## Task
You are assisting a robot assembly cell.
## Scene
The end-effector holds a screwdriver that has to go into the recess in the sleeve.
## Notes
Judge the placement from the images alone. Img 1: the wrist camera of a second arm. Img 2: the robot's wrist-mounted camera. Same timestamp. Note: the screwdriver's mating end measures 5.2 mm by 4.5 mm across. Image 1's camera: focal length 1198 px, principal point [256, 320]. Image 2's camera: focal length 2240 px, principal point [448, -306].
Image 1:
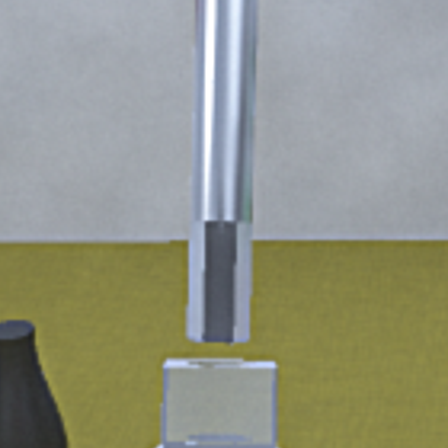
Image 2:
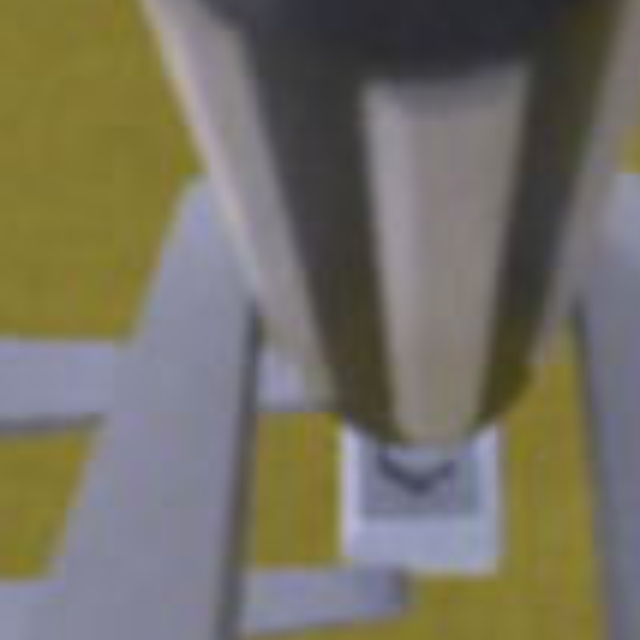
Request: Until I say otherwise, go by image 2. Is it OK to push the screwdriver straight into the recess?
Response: Yes. It's lined up and straight, so guide it straight in.

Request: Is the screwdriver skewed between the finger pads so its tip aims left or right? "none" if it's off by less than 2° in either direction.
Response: none
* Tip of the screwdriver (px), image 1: [218, 341]
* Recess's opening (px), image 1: [220, 363]
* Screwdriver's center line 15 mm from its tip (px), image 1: [222, 162]
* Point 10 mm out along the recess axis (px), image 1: [222, 244]
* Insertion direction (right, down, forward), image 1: [-0.02, 1.00, 0.03]
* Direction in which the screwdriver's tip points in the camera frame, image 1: [-0.03, 1.00, 0.04]
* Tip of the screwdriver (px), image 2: [421, 440]
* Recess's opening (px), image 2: [419, 447]
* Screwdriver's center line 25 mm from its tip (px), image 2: [419, 386]
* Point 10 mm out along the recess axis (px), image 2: [418, 427]
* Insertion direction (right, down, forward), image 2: [-0.01, 0.43, 0.90]
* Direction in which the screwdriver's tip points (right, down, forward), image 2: [-0.01, 0.43, 0.90]
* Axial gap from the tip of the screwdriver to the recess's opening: 1.8 mm
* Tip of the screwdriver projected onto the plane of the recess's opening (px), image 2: [421, 444]
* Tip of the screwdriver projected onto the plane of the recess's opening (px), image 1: [217, 363]
